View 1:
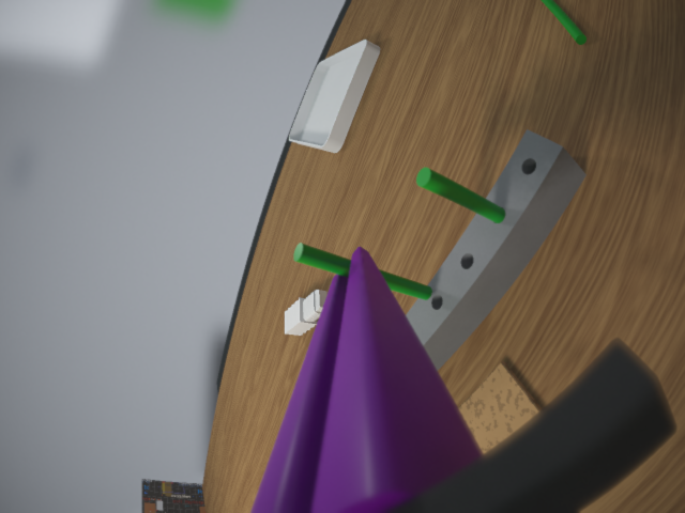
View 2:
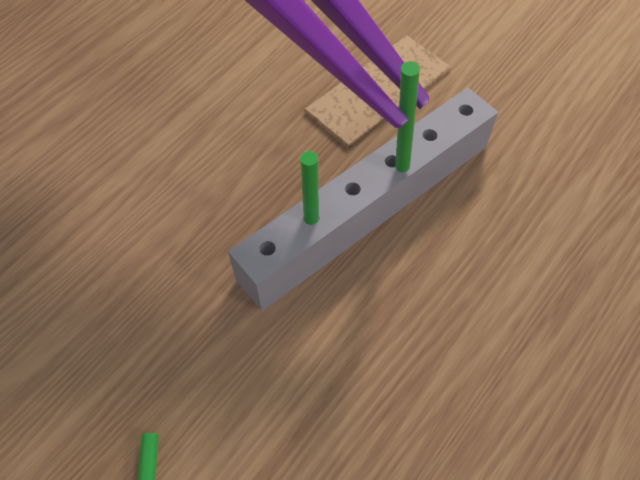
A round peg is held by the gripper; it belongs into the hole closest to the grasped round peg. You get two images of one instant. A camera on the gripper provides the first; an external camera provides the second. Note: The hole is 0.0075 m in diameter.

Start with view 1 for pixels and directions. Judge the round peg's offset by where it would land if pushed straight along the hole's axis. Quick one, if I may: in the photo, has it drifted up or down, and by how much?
Up, 3.5 mm
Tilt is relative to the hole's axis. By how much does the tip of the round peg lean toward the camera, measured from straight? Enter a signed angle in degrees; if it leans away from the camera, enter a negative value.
-2°
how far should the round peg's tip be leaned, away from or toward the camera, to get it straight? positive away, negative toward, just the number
-2°
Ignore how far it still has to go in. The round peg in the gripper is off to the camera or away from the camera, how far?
Away from the camera, 5.5 mm.
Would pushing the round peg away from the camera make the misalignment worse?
Yes
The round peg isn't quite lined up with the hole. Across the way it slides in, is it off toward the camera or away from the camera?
away
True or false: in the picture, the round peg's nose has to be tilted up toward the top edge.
True
